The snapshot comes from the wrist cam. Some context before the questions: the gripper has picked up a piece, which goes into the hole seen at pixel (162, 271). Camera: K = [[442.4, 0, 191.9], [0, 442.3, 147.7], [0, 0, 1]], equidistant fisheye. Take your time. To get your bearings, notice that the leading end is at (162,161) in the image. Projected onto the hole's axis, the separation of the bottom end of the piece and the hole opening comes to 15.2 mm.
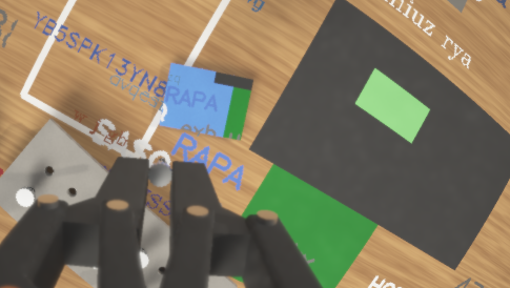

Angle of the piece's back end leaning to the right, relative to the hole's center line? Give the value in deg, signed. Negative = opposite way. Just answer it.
-2

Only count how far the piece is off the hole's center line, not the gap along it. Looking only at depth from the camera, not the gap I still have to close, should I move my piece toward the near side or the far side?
Toward the far side.

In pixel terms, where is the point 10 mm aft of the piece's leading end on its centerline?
(161,169)

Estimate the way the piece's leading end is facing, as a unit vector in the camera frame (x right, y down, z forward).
[-0.02, -0.19, 0.98]

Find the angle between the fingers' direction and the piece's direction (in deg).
7

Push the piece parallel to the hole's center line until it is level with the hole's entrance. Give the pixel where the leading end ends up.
(163,152)

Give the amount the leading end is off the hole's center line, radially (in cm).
4.8
